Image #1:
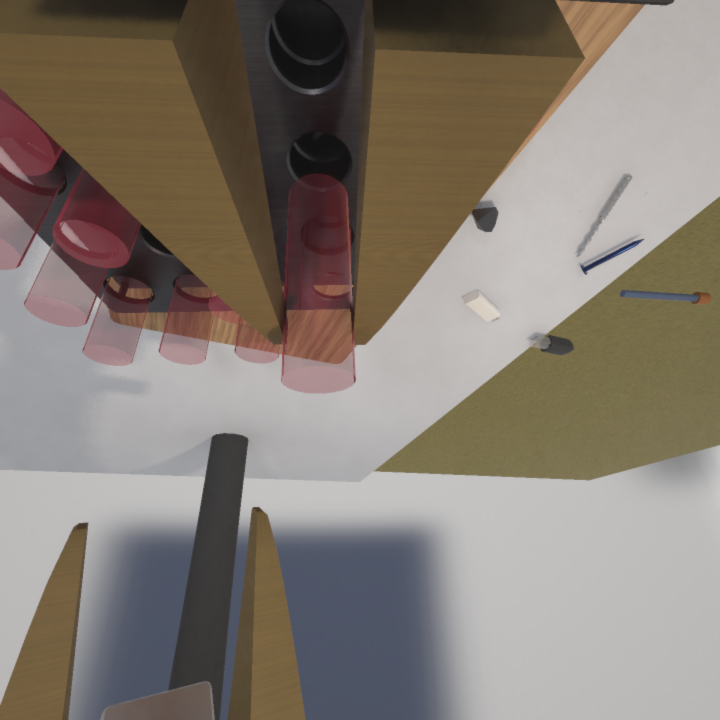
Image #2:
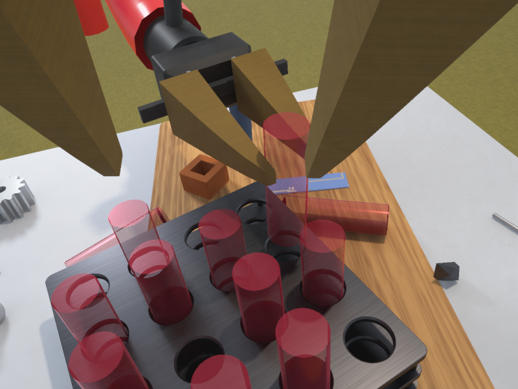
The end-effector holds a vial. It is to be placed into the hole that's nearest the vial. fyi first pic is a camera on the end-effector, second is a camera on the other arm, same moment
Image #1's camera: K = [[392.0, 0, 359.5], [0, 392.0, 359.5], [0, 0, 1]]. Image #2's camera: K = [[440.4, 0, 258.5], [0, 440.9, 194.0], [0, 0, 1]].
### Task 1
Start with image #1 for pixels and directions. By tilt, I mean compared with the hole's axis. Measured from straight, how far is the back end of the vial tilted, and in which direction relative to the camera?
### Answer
3°, away from the camera

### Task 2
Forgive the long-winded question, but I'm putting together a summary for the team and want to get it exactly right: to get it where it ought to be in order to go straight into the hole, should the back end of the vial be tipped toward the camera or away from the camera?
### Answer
Toward

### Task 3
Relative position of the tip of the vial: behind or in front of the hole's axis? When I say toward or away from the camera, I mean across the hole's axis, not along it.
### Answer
Behind

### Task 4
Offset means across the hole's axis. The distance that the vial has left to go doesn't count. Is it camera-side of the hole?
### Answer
No.

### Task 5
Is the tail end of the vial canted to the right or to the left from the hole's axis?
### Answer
Right

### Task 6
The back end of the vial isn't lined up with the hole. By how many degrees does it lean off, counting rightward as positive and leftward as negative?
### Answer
+2°
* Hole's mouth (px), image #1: [319, 163]
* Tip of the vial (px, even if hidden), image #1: [318, 196]
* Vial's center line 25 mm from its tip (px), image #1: [318, 242]
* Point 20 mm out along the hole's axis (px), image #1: [318, 194]
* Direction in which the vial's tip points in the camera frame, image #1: [-0.05, -0.91, 0.42]
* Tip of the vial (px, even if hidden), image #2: [286, 232]
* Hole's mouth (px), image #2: [285, 245]
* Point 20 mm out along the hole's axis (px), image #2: [283, 224]
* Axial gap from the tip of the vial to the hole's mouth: 16 mm
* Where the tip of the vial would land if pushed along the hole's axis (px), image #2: [288, 249]
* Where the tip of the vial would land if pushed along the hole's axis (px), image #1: [319, 172]

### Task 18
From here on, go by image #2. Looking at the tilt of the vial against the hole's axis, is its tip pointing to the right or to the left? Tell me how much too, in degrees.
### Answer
3 degrees left

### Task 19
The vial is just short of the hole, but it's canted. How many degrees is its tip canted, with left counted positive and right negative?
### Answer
+3°
